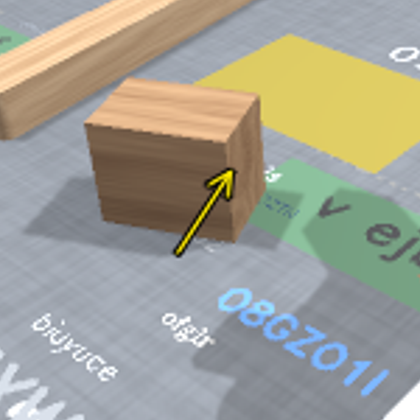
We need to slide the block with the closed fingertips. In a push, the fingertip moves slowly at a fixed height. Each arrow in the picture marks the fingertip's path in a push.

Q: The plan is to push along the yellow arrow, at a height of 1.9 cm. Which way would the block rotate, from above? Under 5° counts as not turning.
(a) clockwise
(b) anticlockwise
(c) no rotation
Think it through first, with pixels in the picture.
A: The push goes from (177, 252) to (230, 172).
In the picture, it goes mostly up.
The center of mass is at (180, 158).
The push's line passes right of the center of mass.
Pushing up, right of the center of mass, turns it counterclockwise.
Answer: b
